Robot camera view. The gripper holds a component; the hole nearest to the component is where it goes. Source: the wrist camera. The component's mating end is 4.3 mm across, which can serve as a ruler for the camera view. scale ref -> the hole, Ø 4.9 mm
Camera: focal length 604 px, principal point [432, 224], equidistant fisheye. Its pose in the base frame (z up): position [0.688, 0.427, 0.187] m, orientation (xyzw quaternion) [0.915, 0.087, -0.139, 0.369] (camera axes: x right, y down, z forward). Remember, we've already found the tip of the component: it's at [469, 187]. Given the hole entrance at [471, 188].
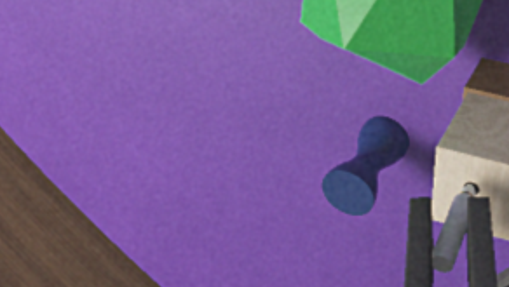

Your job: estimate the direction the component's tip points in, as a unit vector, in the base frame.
[-0.03, 0.07, -1.00]
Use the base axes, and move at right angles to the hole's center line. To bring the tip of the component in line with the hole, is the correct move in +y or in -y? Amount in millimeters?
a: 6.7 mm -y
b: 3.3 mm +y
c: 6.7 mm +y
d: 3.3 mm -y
d
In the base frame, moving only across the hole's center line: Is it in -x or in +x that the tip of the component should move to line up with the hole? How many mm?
-x, 0.1 mm
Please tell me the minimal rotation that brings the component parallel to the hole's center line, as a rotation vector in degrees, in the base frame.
[-4, -2, 0]
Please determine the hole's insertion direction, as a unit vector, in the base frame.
[0.00, 0.00, -1.00]
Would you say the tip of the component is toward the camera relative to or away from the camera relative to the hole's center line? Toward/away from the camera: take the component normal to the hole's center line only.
Toward
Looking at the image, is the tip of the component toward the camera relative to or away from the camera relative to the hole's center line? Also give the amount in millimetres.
Toward, 3.2 mm
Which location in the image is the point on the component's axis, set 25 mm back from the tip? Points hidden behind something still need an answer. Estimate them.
[445, 251]
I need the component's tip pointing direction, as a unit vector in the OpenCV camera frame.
[0.29, -0.71, 0.65]
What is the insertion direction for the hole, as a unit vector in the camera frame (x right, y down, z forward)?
[0.32, -0.65, 0.69]
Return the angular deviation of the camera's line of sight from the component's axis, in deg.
45.1°
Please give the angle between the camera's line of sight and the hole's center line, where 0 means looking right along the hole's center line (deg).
41.8°
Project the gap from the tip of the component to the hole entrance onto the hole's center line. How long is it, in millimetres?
3.2 mm
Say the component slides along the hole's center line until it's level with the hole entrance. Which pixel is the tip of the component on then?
[473, 180]
